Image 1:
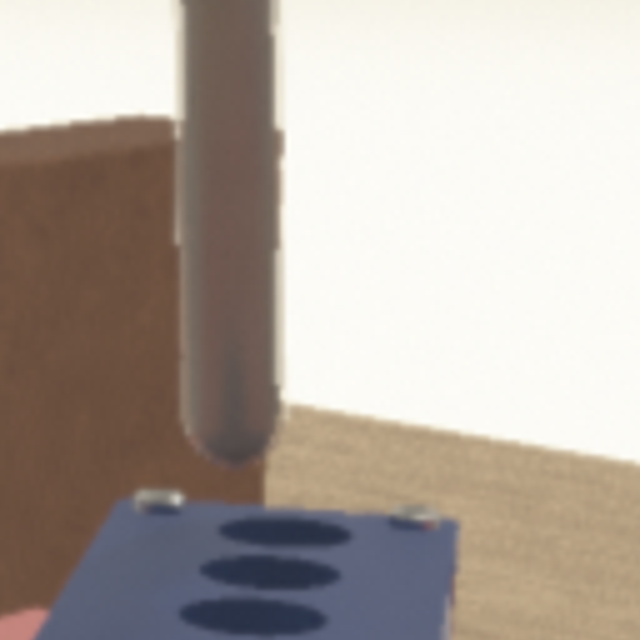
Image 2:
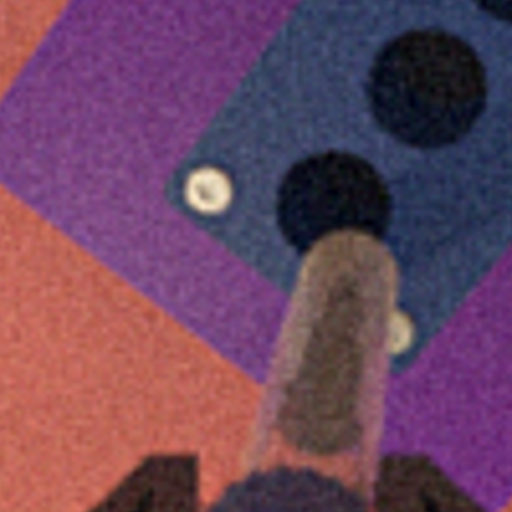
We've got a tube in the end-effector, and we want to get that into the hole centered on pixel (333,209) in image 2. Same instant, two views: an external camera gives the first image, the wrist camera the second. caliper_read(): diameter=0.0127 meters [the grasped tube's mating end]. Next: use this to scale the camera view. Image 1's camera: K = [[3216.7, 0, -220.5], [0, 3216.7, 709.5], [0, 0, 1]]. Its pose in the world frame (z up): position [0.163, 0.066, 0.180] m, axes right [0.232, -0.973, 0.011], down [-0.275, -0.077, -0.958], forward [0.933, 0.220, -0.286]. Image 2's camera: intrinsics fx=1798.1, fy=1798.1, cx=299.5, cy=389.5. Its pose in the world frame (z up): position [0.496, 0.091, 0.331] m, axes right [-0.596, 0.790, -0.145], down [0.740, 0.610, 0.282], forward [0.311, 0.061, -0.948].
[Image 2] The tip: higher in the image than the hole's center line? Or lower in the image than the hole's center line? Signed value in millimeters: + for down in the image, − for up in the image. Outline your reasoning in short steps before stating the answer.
Tip at (351, 268), hole at (333, 209)
Gap along the axis ≈ 7.3 mm
Pushed straight in, it lands at (357, 257)
Its miss has a component of 47.7 px down in the image
Scale that way ≈ 7.12 px/mm
Offset = 47.7 / 7.12 = 6.7 mm
Answer: 6.7
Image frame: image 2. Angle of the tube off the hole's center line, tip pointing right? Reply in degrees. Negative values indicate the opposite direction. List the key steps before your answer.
Tip at (351, 268)
50 mm back along its center line: (327, 381)
If it were straight, that would be at (297, 369)
The difference has a component of 30.2 px right
At about 9.15 px/mm, that's 30.2 / 9.15 = 3.3 mm
Its rear end leans asin(3.3 / 50) = 4° that way, so its tip points left
Answer: -4
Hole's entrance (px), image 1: (285, 532)
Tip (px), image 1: (235, 465)
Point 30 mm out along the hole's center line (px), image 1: (299, 289)
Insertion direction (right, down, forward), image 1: [-0.01, 0.96, 0.29]
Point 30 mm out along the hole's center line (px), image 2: (302, 254)
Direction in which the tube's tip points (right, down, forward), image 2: [0.08, -0.31, 0.95]
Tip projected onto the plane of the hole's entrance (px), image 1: (232, 523)
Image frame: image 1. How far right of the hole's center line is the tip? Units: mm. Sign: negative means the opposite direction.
-6.5
